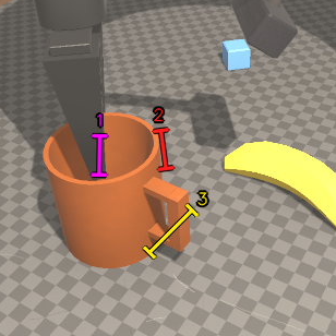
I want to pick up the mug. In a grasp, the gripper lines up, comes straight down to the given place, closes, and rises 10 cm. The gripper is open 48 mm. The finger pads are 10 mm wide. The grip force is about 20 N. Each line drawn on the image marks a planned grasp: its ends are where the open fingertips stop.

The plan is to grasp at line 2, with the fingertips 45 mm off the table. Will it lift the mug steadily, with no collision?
No
